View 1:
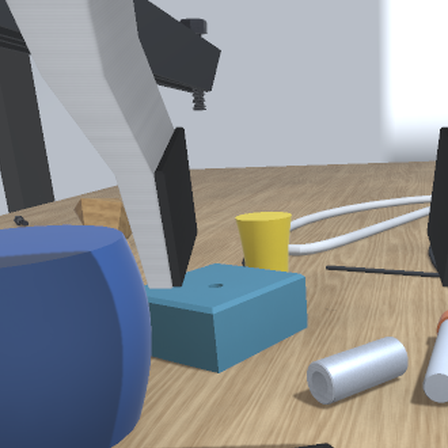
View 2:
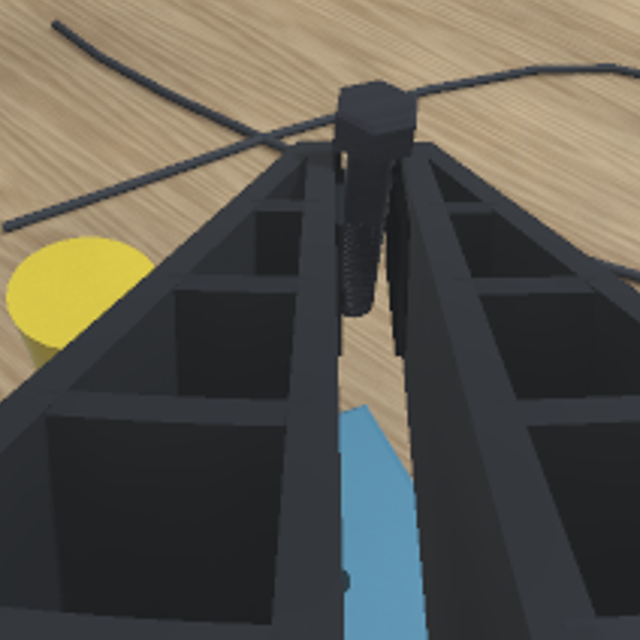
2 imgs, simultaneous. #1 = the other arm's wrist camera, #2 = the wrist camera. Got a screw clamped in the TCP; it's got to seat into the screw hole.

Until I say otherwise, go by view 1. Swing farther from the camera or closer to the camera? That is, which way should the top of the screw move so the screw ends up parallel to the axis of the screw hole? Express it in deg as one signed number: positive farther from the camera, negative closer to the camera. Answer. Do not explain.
3

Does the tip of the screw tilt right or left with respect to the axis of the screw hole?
left
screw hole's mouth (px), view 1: (215, 285)
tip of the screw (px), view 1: (199, 110)
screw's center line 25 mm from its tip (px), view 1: (194, 30)
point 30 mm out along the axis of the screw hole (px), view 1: (207, 206)
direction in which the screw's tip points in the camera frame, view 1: [0.01, 0.93, 0.36]
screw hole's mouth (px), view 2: (331, 581)
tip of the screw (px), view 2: (351, 302)
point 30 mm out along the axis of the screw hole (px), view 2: (337, 471)
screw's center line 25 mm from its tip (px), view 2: (374, 128)
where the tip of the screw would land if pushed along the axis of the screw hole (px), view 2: (334, 580)
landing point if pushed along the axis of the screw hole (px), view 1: (216, 286)
